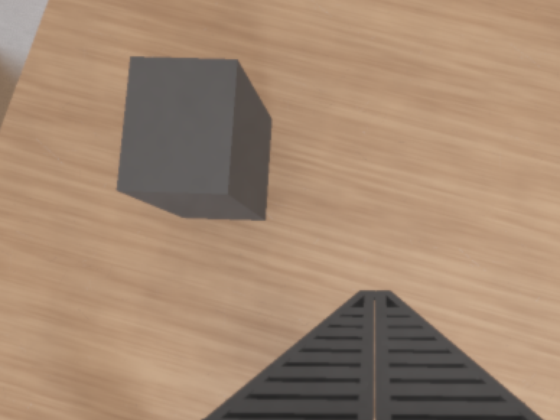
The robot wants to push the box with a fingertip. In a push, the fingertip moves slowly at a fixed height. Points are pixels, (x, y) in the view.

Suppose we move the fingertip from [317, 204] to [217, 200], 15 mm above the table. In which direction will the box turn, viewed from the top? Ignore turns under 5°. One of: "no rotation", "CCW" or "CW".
CW

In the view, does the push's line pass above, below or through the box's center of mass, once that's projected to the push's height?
Below it

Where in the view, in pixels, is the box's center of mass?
[206, 149]

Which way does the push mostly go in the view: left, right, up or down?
left
